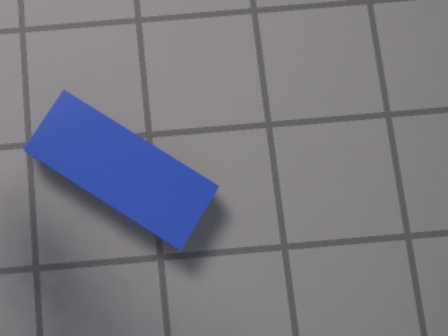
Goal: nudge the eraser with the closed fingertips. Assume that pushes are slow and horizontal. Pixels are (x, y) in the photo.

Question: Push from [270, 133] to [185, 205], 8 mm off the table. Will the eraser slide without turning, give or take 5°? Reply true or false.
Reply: false
